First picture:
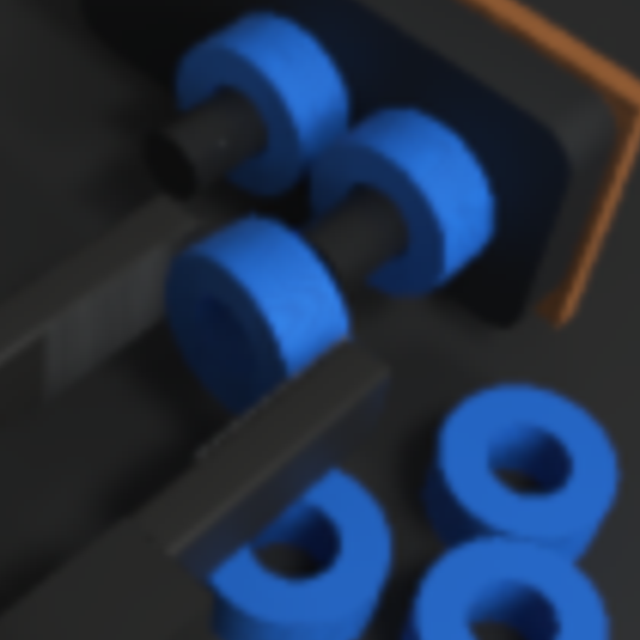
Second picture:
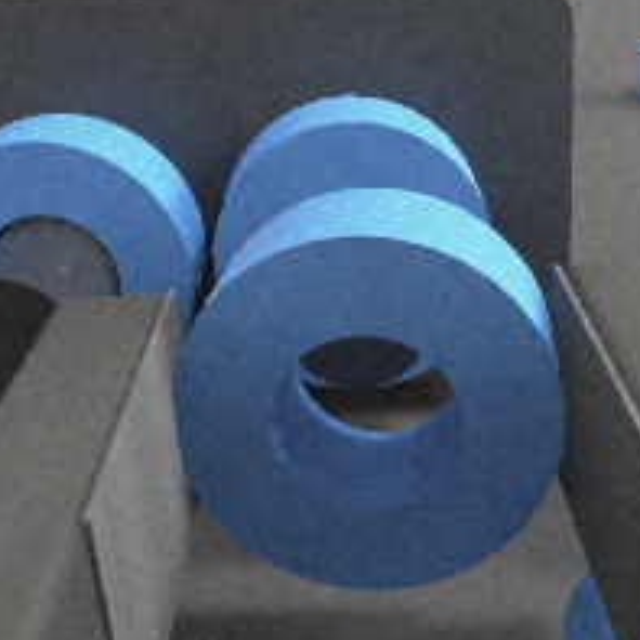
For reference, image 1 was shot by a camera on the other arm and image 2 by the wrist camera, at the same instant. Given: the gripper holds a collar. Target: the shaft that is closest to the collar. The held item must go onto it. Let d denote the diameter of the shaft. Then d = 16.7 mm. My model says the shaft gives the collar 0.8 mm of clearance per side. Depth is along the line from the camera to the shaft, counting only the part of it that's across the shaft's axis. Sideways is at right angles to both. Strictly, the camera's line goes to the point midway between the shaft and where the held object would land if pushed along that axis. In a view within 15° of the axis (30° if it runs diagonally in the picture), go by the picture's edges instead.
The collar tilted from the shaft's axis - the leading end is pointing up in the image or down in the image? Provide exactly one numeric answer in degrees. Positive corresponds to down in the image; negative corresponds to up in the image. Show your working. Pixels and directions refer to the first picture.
Leading end at (285, 302)
10 mm back along its center line: (248, 324)
If it were straight, that would be at (251, 328)
The difference has a component of 5.3 px up in the image
At about 5.07 px/mm, that's 5.3 / 5.07 = 1.0 mm
Its rear end leans asin(1.0 / 10) = 6° that way, so its leading end points down in the image
=> 6
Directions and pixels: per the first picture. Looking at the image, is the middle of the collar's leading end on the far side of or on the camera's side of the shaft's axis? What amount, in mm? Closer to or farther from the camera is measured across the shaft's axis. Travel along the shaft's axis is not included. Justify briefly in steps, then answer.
The first picture: leading end at (285, 302), shaft at (309, 272)
The second picture: leading end at (378, 357), shaft at (358, 324)
Let g be the gap along the axis, d the offset away from the first picture's camera, and s the offset downward in the first picture
s ≈ 1.8 mm
In the first picture it looks 7.5 mm out along the axis: 0.83 g + 0.56 d = 7.5
In the second picture it looks 3.6 mm out along the axis: 0.39 g + 0.84 d + 0.38 s = 3.6
Solving: g = 9.7 mm, d = -1.1 mm
=> camera's side, 1.1 mm
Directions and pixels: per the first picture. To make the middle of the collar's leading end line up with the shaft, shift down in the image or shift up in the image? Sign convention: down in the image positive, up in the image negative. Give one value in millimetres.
-1.8
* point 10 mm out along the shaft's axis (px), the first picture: (277, 297)
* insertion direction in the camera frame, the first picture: [0.70, -0.51, 0.50]
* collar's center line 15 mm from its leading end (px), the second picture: (367, 419)
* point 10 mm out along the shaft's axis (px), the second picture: (359, 360)
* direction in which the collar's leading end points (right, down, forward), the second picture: [0.05, -0.41, 0.91]
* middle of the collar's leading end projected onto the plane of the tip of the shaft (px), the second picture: (376, 322)
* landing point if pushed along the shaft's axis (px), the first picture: (317, 277)
